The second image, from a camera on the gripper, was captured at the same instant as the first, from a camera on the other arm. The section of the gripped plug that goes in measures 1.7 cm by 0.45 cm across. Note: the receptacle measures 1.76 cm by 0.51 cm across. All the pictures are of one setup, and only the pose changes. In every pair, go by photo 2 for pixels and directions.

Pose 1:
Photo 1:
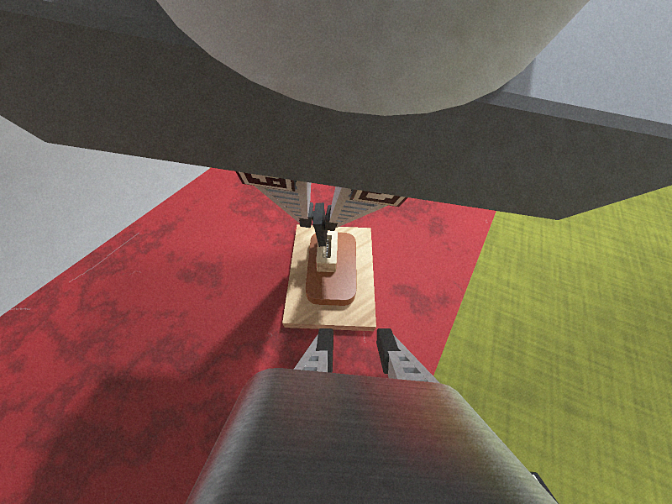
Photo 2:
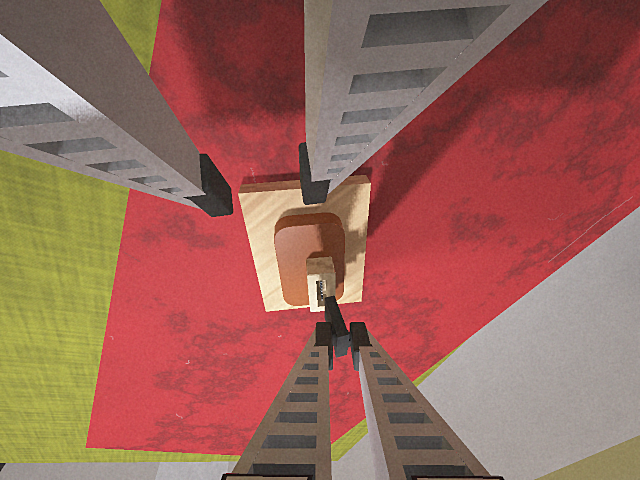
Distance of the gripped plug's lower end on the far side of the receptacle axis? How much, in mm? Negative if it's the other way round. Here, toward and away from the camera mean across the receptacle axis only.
3

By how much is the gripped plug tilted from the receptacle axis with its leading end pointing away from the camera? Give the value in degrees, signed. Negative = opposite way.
-8.5

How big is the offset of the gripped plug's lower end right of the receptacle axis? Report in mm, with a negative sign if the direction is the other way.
2
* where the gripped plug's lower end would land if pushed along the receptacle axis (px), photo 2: [327, 298]
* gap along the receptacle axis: 5 mm

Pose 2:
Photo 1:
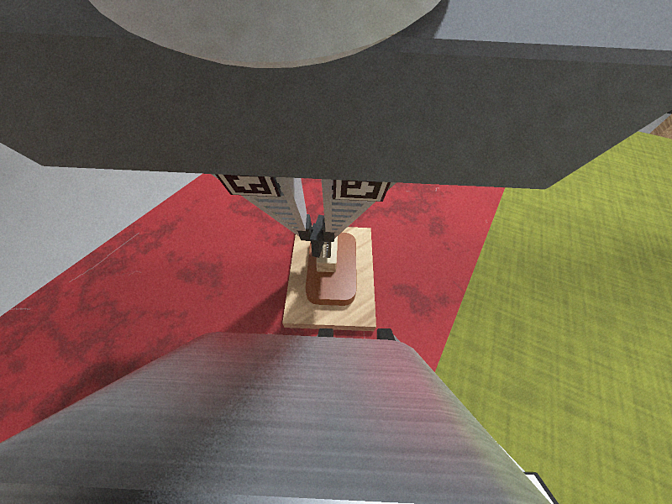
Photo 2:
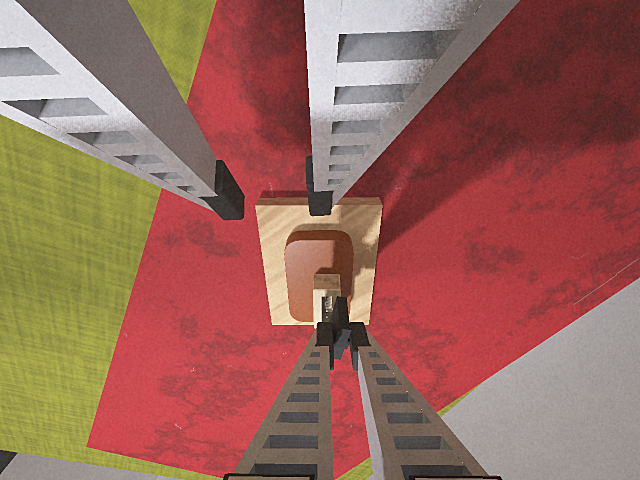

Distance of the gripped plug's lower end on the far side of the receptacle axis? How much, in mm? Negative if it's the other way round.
0

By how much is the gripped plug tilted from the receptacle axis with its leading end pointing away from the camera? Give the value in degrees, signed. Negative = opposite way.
0.0

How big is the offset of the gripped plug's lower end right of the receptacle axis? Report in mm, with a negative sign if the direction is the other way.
5
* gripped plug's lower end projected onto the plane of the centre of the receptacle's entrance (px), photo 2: [337, 309]
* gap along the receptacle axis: 0 mm

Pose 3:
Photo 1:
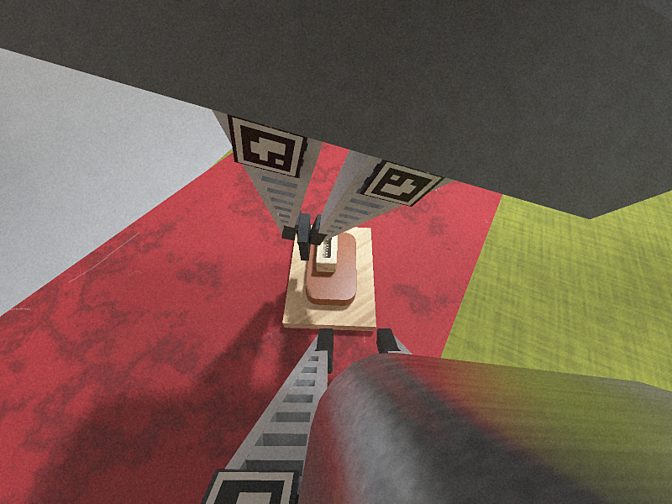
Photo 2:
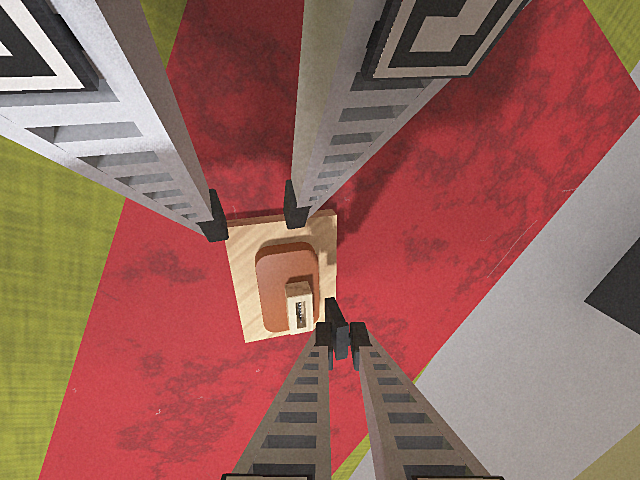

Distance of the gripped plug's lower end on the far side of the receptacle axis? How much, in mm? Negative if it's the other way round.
-8

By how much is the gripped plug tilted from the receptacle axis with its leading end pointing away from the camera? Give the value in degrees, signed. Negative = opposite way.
0.0

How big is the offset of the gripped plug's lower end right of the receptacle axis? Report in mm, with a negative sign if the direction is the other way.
13
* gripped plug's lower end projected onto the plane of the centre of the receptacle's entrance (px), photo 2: [322, 295]
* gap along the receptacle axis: 12 mm

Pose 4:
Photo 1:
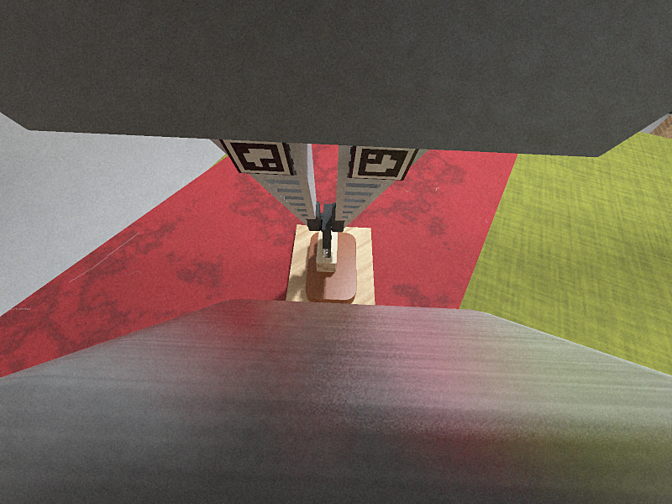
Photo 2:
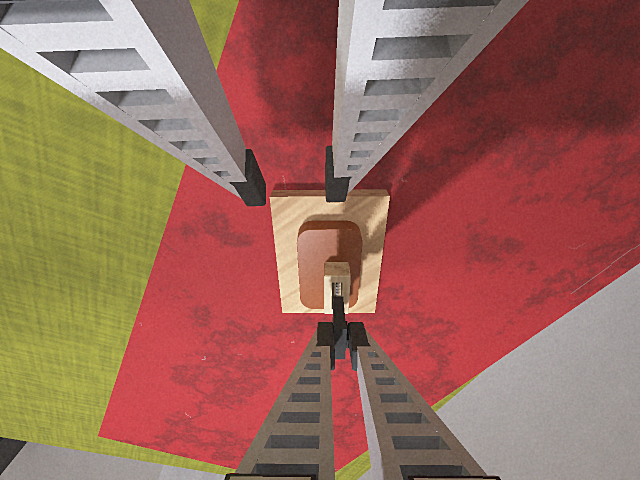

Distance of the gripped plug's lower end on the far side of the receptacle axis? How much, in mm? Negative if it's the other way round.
0

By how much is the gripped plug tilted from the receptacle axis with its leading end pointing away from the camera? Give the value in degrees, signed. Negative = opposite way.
0.0

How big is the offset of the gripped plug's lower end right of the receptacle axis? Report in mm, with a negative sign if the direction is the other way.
0
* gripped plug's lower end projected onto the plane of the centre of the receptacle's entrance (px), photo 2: [336, 296]
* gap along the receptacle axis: 9 mm

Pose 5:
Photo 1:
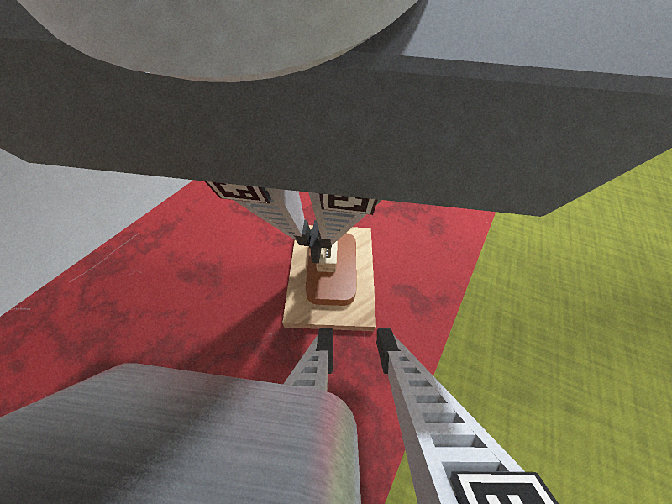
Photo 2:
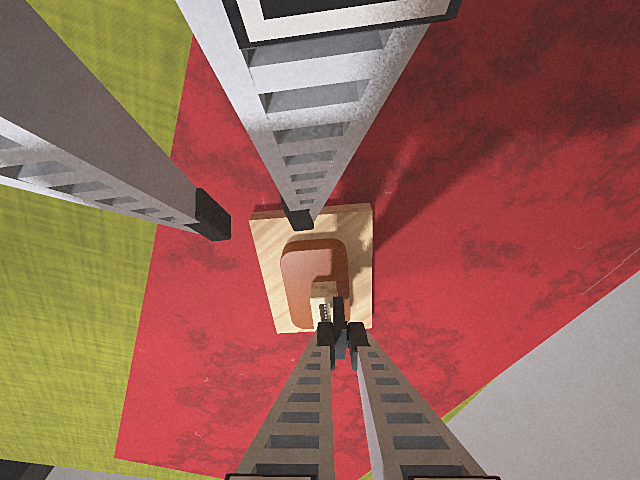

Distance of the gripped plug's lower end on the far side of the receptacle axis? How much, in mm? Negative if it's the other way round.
-5

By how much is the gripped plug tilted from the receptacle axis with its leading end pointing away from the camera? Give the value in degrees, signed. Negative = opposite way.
0.3

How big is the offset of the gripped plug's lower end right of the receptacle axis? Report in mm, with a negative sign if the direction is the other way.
6
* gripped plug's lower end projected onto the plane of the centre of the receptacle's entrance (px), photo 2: [337, 309]
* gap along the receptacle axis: 0 mm
